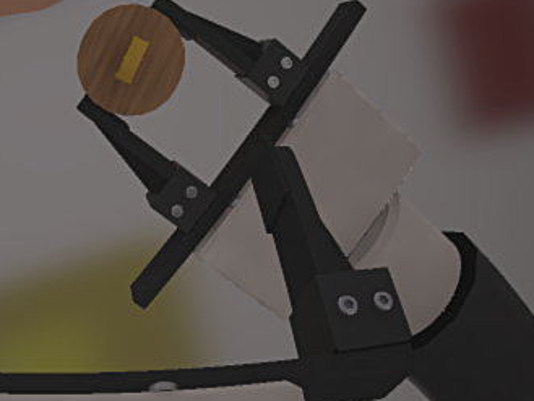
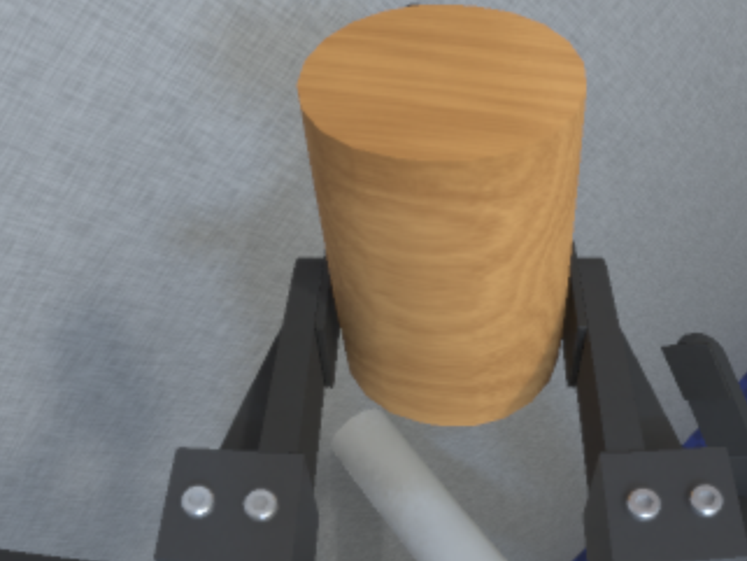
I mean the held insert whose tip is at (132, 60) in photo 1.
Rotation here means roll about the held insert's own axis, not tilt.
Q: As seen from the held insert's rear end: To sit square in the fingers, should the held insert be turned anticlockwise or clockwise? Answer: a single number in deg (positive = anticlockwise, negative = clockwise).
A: +12

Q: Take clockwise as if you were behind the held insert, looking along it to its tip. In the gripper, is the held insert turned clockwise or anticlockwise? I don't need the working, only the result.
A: Clockwise
